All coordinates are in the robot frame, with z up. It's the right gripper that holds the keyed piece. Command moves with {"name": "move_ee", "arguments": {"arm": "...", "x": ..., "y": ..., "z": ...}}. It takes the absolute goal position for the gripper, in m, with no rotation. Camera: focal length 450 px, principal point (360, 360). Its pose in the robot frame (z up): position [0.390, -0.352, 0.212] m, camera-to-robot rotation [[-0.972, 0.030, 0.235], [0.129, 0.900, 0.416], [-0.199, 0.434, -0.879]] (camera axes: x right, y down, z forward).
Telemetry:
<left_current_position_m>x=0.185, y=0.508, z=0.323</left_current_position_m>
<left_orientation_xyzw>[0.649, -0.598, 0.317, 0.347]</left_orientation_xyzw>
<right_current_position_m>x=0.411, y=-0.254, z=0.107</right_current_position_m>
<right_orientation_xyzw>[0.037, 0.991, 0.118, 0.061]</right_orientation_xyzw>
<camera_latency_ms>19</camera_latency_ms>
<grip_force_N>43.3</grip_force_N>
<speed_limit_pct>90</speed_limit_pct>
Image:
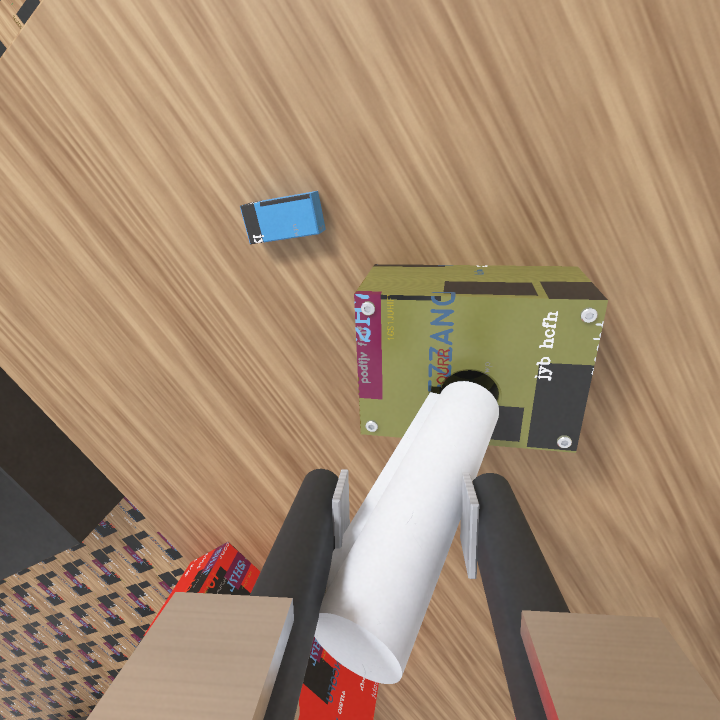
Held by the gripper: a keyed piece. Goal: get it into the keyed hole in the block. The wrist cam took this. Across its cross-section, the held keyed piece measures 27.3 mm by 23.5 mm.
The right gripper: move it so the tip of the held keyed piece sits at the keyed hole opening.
{"name": "move_ee", "arguments": {"arm": "right", "x": 0.411, "y": -0.252, "z": 0.097}}

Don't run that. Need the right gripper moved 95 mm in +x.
{"name": "move_ee", "arguments": {"arm": "right", "x": 0.506, "y": -0.254, "z": 0.107}}
